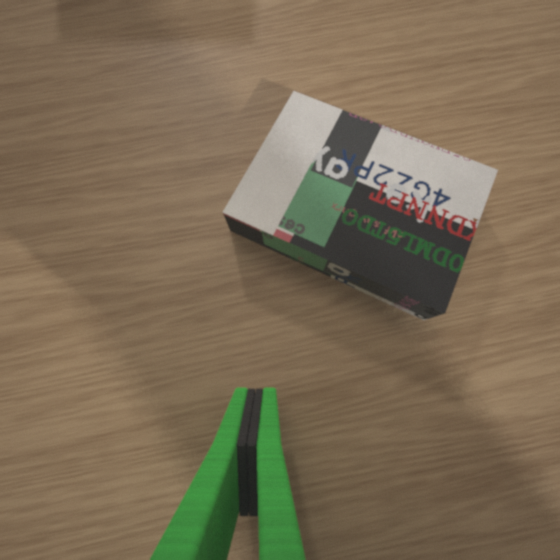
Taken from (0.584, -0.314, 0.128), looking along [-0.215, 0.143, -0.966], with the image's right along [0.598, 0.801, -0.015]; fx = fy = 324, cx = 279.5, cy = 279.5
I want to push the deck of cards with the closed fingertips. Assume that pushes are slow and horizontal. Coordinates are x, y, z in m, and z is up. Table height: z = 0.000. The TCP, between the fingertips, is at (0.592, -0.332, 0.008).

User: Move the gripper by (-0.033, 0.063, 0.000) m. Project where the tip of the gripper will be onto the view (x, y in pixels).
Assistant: (337, 243)

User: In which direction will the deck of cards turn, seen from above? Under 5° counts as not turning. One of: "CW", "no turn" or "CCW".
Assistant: no turn
